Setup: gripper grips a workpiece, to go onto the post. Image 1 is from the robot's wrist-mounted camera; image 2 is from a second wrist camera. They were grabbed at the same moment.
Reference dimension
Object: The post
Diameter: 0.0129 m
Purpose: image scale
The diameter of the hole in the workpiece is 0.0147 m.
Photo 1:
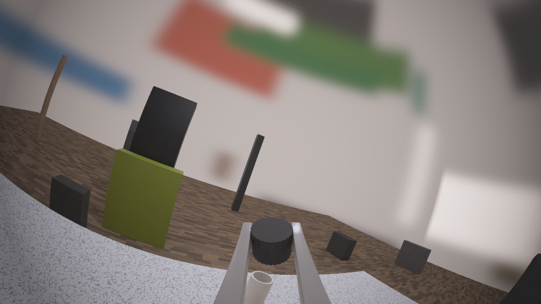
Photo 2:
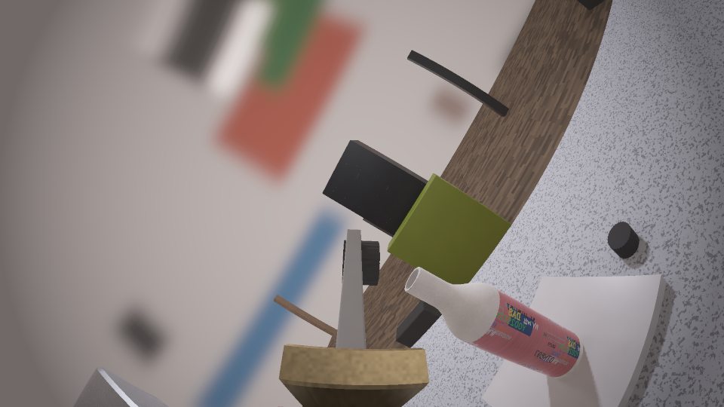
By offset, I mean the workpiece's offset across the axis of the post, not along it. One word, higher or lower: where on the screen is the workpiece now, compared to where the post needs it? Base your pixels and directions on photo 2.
lower

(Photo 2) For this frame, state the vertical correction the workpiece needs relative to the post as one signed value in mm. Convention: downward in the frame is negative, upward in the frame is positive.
+1.5 mm

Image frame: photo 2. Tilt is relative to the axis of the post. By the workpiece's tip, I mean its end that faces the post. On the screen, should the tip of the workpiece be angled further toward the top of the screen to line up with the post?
No

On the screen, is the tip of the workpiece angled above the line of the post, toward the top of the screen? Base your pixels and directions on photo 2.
Yes
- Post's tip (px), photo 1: (262, 277)
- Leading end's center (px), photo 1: (271, 251)
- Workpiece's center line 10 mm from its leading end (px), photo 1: (271, 236)
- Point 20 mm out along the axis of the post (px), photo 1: (275, 246)
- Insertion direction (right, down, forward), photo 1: [-0.33, 0.94, -0.08]
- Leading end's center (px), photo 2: (377, 263)
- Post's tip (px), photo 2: (412, 278)
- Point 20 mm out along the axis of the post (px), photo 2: (374, 257)
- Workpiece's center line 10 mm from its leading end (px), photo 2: (354, 262)
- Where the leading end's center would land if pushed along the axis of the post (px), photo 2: (410, 281)
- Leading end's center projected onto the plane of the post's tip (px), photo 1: (260, 277)
